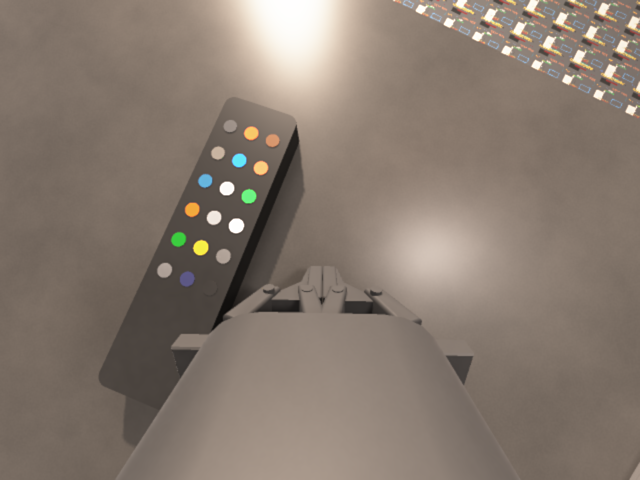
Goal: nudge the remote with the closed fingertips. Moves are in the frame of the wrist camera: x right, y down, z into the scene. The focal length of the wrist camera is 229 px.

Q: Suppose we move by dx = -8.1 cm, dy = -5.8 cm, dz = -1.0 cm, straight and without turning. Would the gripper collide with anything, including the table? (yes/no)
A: yes
